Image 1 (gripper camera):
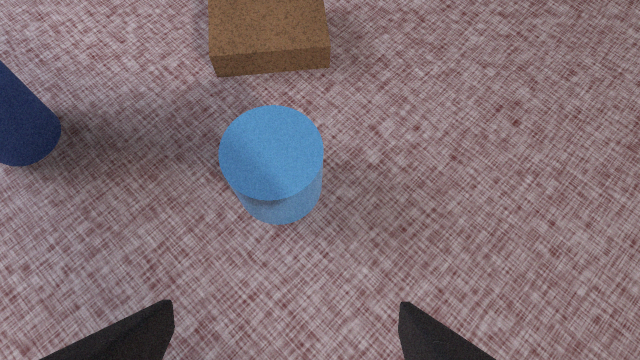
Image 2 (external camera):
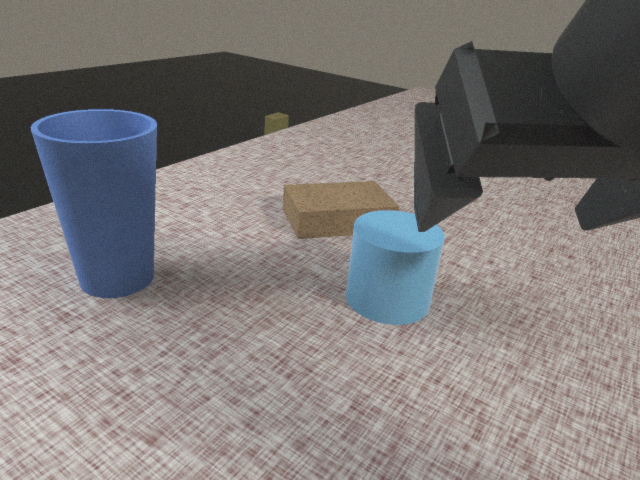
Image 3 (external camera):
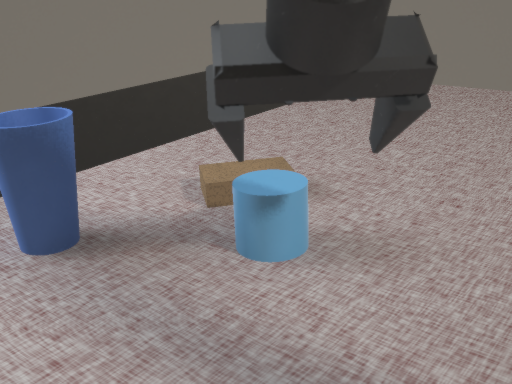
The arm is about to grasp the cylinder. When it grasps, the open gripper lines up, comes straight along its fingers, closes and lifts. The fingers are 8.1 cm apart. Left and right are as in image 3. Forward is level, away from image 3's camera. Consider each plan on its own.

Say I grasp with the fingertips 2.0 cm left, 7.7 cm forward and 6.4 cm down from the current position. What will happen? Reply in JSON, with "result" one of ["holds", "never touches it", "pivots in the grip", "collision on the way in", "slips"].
{"result": "holds"}

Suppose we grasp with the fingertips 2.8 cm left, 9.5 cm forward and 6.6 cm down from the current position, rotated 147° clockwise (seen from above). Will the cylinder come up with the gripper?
Yes

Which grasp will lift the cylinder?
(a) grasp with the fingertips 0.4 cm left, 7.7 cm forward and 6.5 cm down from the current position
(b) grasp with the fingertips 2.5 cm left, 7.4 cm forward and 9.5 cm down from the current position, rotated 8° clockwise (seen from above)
(b)
